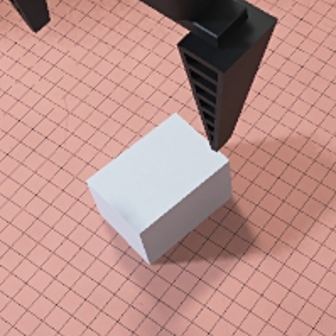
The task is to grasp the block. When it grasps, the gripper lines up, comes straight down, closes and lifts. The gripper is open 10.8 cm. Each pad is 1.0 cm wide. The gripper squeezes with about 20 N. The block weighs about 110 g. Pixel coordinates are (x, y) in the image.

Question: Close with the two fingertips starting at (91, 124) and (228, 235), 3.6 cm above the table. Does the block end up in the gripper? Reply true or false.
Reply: true
